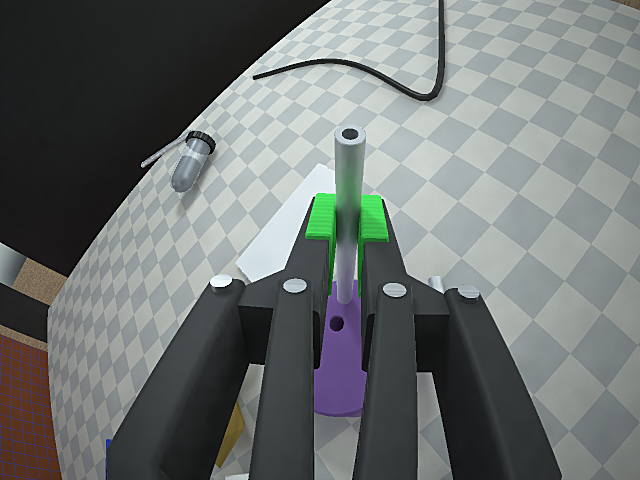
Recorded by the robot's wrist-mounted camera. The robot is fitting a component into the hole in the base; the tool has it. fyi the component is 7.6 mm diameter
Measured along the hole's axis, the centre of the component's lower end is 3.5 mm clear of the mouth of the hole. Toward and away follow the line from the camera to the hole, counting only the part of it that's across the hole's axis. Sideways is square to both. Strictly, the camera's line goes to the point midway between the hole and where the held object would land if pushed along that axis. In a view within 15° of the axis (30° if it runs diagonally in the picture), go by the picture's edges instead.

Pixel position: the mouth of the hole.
(336, 323)
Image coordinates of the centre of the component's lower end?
(344, 297)
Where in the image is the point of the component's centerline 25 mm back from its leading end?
(345, 277)
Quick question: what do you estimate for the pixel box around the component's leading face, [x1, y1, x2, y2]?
[336, 290, 351, 304]
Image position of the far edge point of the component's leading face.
(338, 292)
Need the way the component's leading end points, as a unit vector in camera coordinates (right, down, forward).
[0.05, 0.50, 0.87]
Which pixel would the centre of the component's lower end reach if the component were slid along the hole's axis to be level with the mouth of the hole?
(347, 299)
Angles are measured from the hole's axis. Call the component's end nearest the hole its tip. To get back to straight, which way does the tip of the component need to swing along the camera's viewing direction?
Toward the camera
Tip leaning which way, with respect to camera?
Away from the camera.
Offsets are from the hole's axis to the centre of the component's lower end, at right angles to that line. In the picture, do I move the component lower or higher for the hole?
Move it lower in the picture.
